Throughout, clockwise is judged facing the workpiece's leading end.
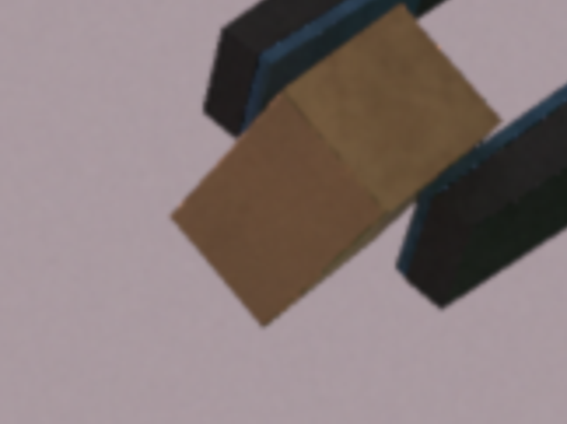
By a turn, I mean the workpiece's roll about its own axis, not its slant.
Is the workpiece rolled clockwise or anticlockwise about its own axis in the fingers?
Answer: Clockwise
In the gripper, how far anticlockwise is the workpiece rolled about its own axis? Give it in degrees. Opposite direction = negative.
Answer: -20
